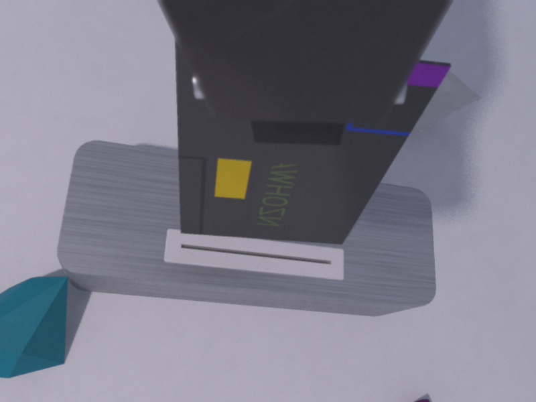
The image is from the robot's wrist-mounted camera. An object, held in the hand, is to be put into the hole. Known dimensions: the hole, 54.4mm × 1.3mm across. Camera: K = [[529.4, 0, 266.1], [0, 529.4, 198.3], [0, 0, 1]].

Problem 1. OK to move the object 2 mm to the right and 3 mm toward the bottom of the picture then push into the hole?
Not yet. Tilt the object's rear end 7° to the right and 11° toward the bottom of the picture, pivoting on its leading end. Then make that move, and push it straight in.
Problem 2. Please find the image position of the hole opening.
[258, 254]
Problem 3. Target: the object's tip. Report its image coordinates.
[262, 238]
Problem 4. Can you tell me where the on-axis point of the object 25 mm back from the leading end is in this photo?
[273, 202]
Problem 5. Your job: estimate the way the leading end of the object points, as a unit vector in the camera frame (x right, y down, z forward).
[-0.13, 0.48, 0.87]
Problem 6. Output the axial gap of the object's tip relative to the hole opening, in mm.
11
